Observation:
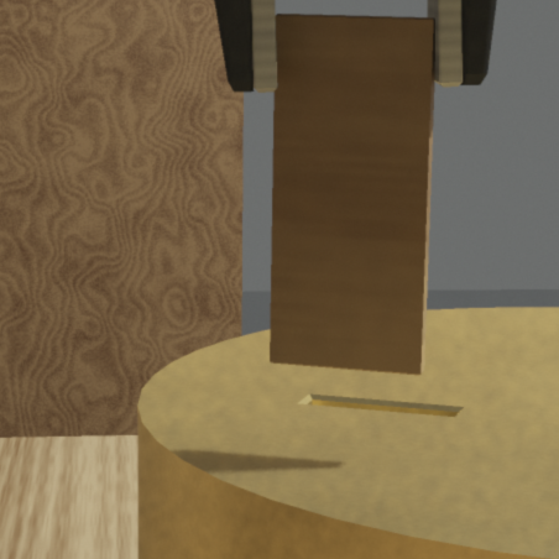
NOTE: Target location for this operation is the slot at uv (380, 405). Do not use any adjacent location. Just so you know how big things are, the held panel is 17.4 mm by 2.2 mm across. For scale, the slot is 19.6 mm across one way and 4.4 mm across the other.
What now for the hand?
Twist the held panel 2° clockwise, as seen from its tail end. Shift the held panel 4 mm to the right and 24 mm further from the camera. Then slide it straight in.
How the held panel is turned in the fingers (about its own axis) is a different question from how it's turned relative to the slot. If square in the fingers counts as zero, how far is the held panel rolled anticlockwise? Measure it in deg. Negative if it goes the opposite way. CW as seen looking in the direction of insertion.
-16
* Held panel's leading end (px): (346, 367)
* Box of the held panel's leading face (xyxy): [269, 358, 424, 376]
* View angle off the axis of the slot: 76°
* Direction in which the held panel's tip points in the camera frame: [-0.02, 0.98, 0.20]
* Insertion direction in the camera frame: [-0.01, 0.99, 0.16]
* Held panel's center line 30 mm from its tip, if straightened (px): (351, 100)
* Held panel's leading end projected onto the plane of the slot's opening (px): (344, 456)
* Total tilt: 2°
